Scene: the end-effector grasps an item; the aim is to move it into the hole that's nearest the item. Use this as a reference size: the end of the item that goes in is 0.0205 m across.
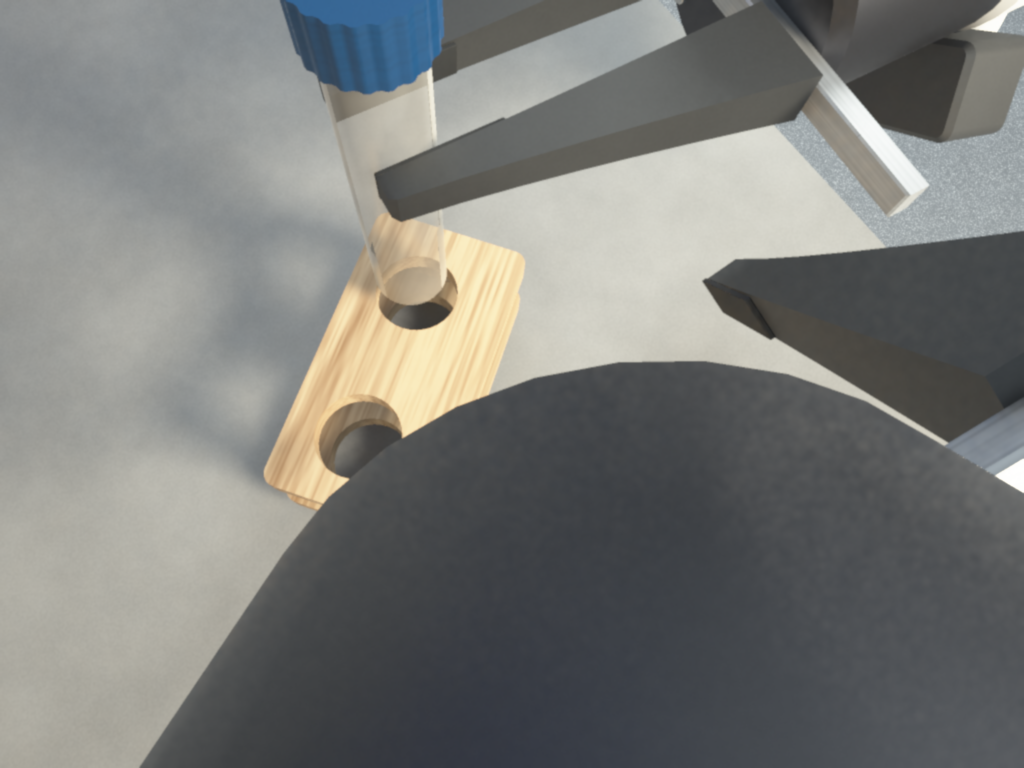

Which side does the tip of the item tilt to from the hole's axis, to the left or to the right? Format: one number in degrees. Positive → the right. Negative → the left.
0
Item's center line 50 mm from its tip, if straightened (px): (393, 169)
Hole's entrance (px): (416, 292)
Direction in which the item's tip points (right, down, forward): [-0.05, 0.32, 0.95]
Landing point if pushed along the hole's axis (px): (413, 287)
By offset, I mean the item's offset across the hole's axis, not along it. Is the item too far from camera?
Yes
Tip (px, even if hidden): (411, 274)
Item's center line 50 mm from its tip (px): (392, 169)
